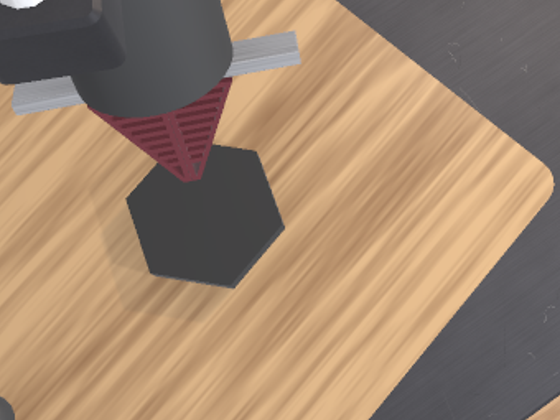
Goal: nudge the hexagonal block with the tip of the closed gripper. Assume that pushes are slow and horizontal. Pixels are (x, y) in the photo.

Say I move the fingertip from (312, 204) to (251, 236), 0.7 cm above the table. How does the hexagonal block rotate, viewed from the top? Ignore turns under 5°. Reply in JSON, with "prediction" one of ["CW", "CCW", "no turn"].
{"prediction": "CW"}
